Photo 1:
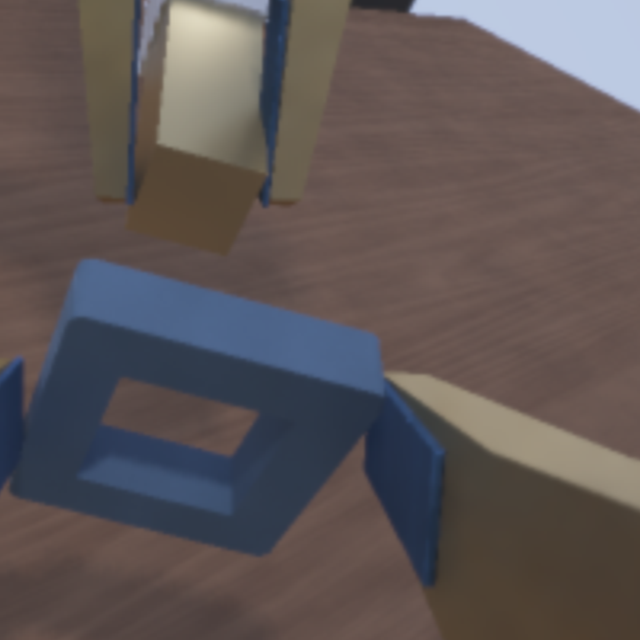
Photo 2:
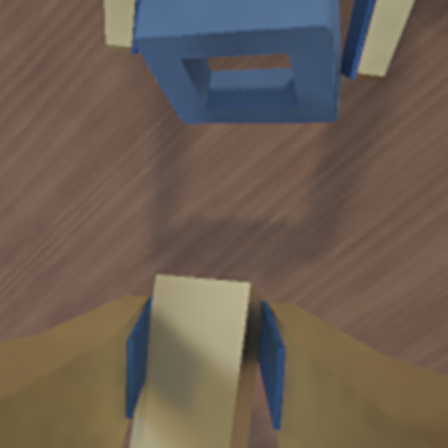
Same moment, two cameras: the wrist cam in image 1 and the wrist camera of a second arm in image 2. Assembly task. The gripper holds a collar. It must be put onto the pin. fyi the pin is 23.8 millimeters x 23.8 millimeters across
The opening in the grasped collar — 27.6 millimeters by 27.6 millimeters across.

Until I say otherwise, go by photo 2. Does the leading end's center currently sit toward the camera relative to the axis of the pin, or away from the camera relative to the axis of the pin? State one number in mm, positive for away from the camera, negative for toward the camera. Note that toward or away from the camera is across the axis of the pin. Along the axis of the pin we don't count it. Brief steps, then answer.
Photo 2: leading end at (242, 84), pin at (213, 287)
Photo 1: leading end at (183, 391), pin at (193, 202)
Let g be the gap along the axis, d the offset away from photo 2's camera, and s the offset to the right in photo 2
s ≈ 0.4 mm
In photo 2 it looks 56.1 mm out along the axis: 0.99 g - 0.16 d = 56.1
In photo 1 it looks 31.7 mm out along the axis: 0.61 g + 0.79 d - 0.03 s = 31.7
Solving: g = 56.1 mm, d = -3.2 mm
Answer: -3.2
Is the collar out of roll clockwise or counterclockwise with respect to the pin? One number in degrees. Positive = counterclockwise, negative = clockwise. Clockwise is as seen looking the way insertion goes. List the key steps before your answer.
Across its leading end, its midline runs from (159, 87) to (335, 81)
Matched to the pin, that would run from (159, 87) to (335, 81)
So it's rolled about 0°
Answer: 0
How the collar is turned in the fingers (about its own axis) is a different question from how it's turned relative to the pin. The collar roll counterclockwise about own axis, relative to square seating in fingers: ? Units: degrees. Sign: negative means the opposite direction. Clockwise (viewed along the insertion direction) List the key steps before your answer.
Across its leading end, its midline runs from (159, 87) to (335, 81)
Square in the fingers, that would run from (155, 73) to (331, 95)
So it's rolled about 18° clockwise
Answer: -18
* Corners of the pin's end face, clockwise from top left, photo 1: (157, 143), (268, 174), (227, 256), (124, 229)
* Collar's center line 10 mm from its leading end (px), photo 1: (180, 438)
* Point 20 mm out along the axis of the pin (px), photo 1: (190, 265)
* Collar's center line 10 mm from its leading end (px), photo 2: (247, 51)
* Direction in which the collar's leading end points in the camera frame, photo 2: [-0.16, 0.97, -0.17]
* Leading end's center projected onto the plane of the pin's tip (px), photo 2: (215, 285)
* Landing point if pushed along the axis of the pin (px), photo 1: (193, 188)
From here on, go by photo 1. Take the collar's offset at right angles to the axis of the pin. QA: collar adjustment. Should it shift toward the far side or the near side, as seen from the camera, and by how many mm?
Far side, 3.7 mm
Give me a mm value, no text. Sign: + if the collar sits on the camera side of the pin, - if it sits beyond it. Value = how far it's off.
3.7
